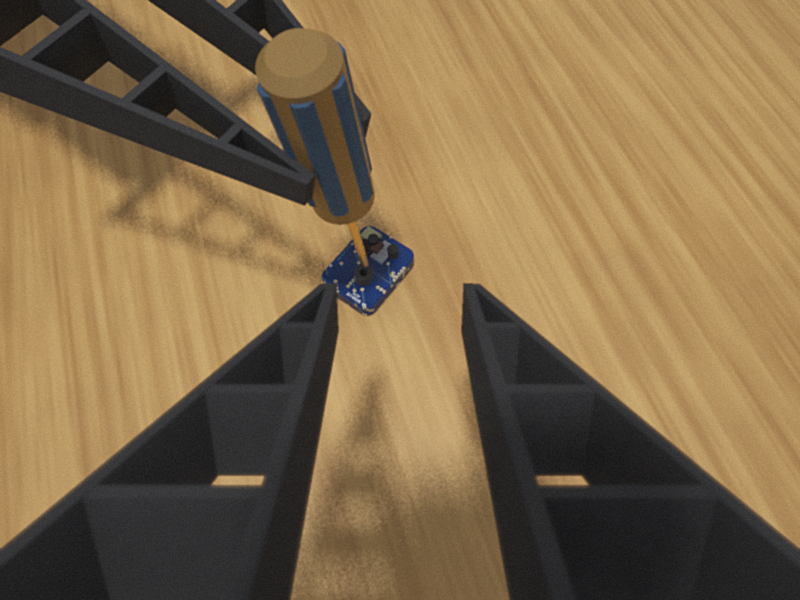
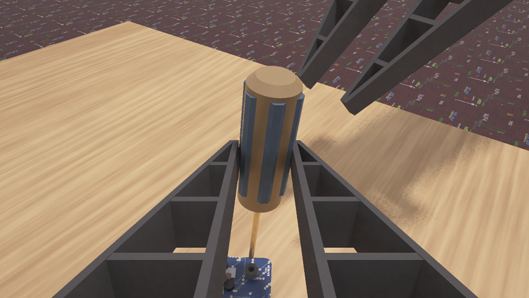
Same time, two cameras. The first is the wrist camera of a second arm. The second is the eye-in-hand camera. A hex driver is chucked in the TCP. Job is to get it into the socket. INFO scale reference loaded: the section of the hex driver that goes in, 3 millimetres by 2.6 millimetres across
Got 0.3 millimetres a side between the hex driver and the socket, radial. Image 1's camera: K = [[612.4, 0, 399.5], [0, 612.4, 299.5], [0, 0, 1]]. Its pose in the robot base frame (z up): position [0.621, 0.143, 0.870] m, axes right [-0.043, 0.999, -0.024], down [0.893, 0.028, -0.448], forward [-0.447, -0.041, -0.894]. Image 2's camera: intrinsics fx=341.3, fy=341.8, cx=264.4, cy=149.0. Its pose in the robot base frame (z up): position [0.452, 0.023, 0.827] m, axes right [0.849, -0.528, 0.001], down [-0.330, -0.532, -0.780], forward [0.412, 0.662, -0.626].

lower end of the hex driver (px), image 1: (365, 263)
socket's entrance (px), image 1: (363, 272)
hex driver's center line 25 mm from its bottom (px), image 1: (355, 233)
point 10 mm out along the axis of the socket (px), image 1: (361, 259)
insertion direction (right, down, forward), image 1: [0.02, 0.45, 0.89]
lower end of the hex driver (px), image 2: (251, 257)
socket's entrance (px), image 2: (251, 268)
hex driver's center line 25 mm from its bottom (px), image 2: (254, 228)
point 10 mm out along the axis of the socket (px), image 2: (250, 258)
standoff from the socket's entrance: 8.4 mm
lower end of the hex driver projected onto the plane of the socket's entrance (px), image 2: (251, 266)
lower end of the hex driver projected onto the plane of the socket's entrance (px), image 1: (366, 274)
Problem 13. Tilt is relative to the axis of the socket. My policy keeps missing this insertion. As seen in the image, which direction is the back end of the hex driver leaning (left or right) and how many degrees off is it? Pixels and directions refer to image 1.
Left, 4 degrees
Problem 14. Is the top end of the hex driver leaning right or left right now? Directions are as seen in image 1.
Left
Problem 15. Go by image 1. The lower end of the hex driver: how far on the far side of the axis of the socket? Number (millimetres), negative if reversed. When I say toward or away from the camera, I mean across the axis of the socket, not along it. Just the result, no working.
-1.2
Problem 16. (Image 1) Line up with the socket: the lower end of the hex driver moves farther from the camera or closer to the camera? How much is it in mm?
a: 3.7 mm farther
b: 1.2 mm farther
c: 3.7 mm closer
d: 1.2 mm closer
b
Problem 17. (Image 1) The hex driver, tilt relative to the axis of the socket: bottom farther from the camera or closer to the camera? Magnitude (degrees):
4° farther
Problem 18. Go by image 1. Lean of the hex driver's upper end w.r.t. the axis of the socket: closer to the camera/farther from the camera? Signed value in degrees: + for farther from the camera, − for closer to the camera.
-4
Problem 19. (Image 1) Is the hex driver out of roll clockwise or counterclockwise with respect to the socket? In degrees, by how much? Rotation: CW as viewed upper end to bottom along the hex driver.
Unclear from this view: probably between 3° clockwise and 33° counterclockwise. I'd look again from closer, or from another side.
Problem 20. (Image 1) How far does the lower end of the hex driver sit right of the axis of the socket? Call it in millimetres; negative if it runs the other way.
1.3
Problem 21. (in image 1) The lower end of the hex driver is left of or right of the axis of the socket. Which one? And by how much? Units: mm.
1.3 mm right
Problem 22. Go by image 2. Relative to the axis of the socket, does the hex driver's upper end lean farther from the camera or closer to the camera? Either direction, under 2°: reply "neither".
neither
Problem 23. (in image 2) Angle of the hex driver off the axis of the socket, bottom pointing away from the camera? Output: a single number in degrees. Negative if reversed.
1
